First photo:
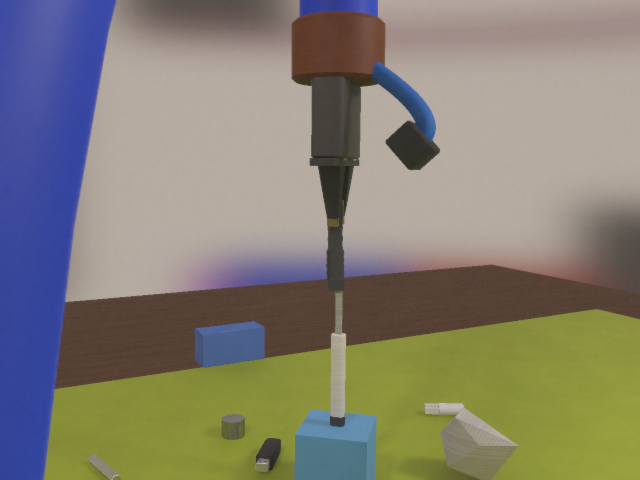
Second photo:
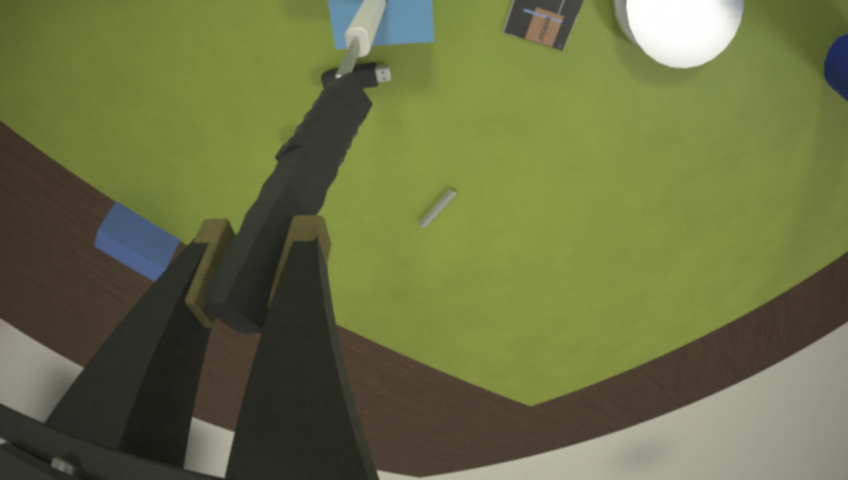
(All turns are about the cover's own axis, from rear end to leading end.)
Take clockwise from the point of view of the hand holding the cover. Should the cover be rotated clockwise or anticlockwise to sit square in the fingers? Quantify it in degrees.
27° clockwise

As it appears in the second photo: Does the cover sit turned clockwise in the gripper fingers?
no

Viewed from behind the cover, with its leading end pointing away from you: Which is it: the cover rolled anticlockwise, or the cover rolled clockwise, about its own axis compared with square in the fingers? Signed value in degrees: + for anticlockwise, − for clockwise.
27

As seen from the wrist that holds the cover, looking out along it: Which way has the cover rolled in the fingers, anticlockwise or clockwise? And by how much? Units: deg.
27° anticlockwise
